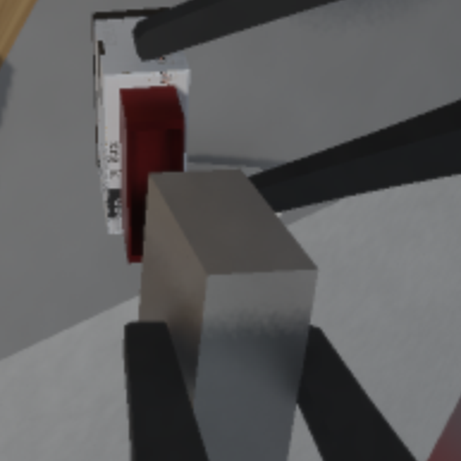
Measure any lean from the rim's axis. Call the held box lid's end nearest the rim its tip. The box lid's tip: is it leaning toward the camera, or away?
away
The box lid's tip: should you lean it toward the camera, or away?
toward
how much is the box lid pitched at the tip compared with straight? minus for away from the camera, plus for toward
-7°
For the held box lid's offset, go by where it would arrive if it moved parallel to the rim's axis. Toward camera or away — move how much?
1.2 mm toward the camera.
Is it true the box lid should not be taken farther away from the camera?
Yes
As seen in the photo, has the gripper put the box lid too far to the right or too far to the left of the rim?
It has put it too far to the right.
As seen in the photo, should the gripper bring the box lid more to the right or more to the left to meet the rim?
It should bring it more to the left.
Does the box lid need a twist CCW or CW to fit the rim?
It needs a 6° twist CCW.
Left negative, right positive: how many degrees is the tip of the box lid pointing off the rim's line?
-9°
